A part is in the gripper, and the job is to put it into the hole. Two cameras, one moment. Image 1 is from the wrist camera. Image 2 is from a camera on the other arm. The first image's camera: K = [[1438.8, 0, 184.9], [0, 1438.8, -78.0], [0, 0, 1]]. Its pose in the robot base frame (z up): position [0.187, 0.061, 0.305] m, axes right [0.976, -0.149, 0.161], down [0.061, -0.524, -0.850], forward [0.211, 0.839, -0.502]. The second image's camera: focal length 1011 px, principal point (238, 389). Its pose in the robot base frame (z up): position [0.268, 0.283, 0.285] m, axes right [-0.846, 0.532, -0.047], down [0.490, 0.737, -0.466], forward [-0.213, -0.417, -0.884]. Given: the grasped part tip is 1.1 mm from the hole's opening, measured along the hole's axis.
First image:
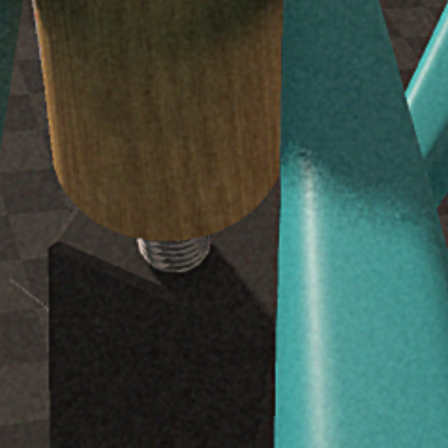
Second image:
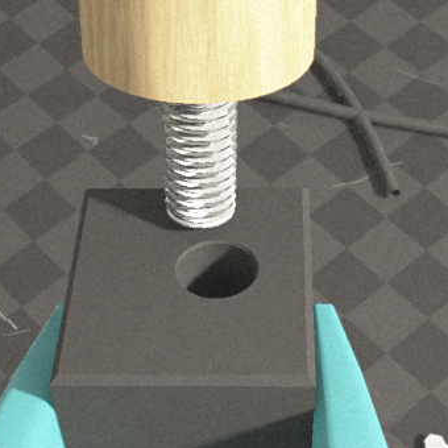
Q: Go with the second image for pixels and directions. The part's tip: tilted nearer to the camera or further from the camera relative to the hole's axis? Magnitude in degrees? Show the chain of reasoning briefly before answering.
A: If it were straight, the part would be seen about 50° from end-on
It's seen about 56° from end-on
Its back end leans 56 - 50 = 6° further from the camera, so its tip points nearer to the camera
=> nearer, 6°

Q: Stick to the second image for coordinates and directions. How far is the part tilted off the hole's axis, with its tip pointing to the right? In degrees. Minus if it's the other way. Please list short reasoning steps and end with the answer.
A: Tip at (200, 210)
20 mm back along its center line: (198, 77)
If it were straight, that would be at (192, 87)
The difference has a component of 7.2 px to the right
At about 7.88 px/mm, that's 7.2 / 7.88 = 0.9 mm
Its back end leans asin(0.9 / 20) = 3° that way, so its tip points to the left
=> -3

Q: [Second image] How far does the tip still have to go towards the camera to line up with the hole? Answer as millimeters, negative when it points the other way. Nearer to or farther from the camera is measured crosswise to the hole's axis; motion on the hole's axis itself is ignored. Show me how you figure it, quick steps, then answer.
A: The second image: tip at (200, 210), hole at (216, 268)
The first image: tip at (175, 242), hole at (190, 185)
Let g be the gap along the axis, d the offset away from the second image's camera, and s the offset to the right in the second image
s ≈ -1.7 mm
In the second image it looks 8.3 mm out along the axis: 0.72 g + 0.69 d + 0.01 s = 8.3
In the first image it looks -7.8 mm out along the axis: 0.63 g - 0.75 d + 0.22 s = -7.8
Solving: g = 1.1 mm, d = 10.9 mm
=> 10.9

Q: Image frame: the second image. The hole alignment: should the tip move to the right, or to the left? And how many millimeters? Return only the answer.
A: right, 1.7 mm

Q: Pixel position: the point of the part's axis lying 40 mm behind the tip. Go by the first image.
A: (163, 57)

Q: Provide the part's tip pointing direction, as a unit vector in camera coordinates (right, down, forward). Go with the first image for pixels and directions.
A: [0.03, 0.69, 0.72]

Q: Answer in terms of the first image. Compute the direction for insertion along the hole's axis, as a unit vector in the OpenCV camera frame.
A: [-0.06, 0.76, 0.65]

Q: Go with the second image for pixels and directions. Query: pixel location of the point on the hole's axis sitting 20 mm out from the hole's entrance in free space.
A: (210, 147)

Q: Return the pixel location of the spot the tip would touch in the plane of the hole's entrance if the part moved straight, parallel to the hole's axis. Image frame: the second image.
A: (201, 216)

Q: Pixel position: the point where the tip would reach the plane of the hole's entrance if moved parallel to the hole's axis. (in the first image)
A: (174, 247)
